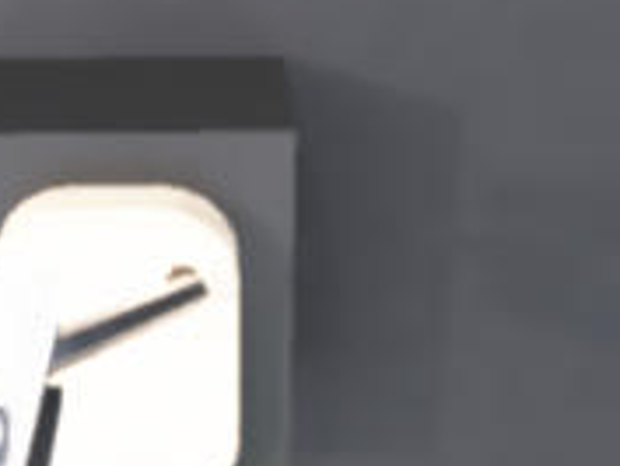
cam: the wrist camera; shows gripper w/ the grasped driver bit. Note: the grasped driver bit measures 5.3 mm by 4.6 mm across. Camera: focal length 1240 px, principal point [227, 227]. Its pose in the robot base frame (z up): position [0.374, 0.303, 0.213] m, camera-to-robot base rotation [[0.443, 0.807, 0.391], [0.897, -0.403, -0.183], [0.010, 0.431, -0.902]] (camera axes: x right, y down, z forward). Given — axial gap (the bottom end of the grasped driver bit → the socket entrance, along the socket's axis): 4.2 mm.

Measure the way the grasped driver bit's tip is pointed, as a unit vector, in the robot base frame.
[0.42, 0.29, -0.86]
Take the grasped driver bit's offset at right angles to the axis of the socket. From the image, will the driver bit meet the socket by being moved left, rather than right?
Yes
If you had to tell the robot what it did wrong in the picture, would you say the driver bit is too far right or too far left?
I'd say it's too far right.
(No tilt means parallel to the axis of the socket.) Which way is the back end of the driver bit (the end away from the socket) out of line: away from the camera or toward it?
Toward it
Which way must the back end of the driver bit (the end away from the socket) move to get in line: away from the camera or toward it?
Away from the camera
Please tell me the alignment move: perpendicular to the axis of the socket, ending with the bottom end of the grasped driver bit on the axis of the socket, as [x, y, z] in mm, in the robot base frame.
[-0.6, -1.8, 0.0]
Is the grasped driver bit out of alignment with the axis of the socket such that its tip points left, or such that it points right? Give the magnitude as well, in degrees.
right, 27°
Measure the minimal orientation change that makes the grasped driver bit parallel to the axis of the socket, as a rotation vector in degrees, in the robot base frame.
[-18, 25, 0]
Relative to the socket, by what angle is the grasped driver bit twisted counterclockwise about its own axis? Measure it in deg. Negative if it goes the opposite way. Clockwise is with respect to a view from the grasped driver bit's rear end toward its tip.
0
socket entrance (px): [183, 279]
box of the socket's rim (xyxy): [164, 264, 202, 295]
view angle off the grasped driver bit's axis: 30°
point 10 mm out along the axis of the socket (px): [181, 312]
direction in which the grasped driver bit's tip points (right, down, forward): [0.44, -0.15, 0.88]
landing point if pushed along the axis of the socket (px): [196, 278]
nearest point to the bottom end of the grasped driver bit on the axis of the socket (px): [182, 293]
